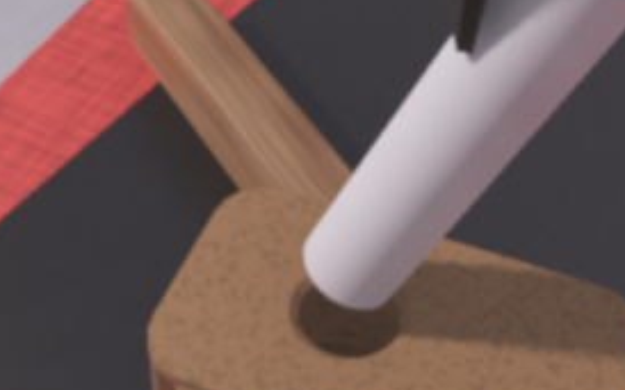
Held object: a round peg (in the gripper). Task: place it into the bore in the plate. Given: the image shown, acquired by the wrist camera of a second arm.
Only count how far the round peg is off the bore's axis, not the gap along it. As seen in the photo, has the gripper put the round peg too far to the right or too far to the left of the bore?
It has put it too far to the left.
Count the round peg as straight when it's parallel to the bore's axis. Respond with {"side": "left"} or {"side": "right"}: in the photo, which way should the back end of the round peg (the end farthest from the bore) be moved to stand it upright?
{"side": "left"}
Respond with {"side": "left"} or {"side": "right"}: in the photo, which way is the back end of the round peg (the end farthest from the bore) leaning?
{"side": "right"}
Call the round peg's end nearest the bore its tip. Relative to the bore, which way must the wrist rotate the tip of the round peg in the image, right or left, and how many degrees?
Right, 21 degrees
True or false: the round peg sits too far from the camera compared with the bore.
True
